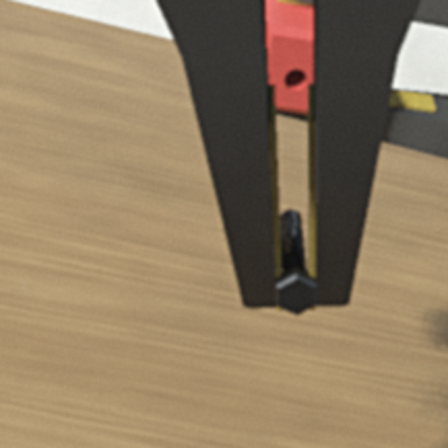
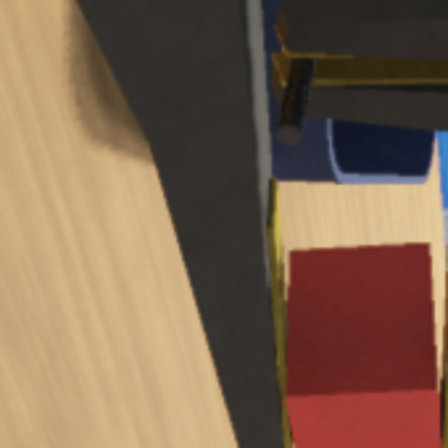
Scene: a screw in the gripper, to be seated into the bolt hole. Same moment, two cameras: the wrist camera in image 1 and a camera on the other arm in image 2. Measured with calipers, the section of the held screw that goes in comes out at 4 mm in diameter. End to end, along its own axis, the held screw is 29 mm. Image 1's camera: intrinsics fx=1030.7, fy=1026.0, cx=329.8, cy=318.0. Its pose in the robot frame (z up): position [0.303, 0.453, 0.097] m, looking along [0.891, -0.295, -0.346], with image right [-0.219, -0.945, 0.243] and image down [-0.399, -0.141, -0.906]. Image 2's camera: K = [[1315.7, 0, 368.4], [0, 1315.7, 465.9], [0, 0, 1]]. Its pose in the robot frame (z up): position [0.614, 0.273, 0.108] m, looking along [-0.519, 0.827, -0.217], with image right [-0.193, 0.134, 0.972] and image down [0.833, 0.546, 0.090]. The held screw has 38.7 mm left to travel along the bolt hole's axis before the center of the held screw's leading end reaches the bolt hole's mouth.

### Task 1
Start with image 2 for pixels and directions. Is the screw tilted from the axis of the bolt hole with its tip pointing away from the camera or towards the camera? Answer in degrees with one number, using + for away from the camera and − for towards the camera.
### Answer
-6
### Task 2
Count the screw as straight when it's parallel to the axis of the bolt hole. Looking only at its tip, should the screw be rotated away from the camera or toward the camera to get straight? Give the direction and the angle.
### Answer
Away from the camera, 6°
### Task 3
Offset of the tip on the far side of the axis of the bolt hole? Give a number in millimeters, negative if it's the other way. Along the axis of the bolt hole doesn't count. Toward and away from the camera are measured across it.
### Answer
5.2
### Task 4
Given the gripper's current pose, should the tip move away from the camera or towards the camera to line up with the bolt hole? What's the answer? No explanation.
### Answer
Towards
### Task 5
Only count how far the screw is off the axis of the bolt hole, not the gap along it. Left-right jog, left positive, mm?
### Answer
-9.7 mm
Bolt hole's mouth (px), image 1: (295, 80)
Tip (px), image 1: (290, 218)
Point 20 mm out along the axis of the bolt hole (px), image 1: (310, 122)
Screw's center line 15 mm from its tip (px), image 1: (293, 255)
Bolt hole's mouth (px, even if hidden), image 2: (357, 309)
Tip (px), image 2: (288, 135)
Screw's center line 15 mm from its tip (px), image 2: (300, 78)
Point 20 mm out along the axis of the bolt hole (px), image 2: (355, 200)
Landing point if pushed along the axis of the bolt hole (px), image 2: (283, 334)
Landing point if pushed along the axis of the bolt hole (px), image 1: (265, 123)
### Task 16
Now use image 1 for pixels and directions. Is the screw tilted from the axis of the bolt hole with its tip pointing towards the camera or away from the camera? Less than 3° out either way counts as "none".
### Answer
Away
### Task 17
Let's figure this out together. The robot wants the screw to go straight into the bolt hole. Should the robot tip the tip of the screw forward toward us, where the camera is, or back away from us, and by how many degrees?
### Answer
Forward toward us, 8 degrees.
